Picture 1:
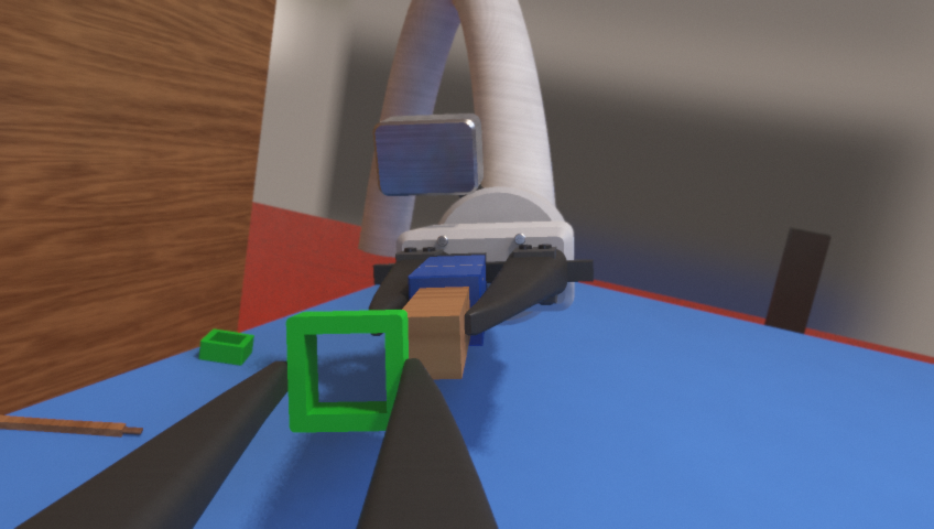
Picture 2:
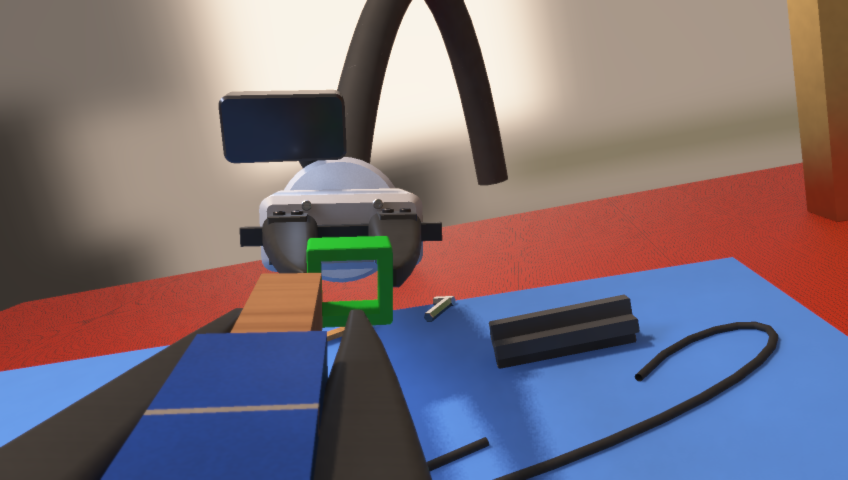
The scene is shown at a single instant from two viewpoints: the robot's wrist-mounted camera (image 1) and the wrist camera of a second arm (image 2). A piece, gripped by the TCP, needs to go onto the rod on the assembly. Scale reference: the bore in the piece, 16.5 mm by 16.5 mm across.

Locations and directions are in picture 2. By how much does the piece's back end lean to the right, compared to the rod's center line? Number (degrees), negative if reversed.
-3

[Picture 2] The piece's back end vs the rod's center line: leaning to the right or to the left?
left

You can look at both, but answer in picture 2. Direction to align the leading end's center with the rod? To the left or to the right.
left

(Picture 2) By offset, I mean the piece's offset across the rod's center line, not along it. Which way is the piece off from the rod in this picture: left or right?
right
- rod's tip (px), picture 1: [428, 348]
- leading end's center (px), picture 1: [355, 364]
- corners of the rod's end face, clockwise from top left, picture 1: [395, 317], [459, 315], [461, 378], [398, 380]
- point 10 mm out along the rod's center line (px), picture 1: [423, 358]
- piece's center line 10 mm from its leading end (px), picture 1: [346, 373]
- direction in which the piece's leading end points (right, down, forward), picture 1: [0.02, -0.03, 1.00]
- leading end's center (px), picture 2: [350, 288]
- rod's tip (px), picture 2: [292, 301]
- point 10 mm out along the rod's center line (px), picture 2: [295, 289]
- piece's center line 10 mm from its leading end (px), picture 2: [349, 275]
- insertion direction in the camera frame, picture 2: [0.11, 0.23, -0.97]
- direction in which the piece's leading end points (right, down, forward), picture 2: [0.14, 0.29, -0.95]
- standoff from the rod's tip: 11.9 mm
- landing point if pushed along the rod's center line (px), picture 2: [350, 301]
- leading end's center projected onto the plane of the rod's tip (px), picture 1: [365, 351]

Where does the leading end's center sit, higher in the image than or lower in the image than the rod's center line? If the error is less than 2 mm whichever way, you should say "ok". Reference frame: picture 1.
ok
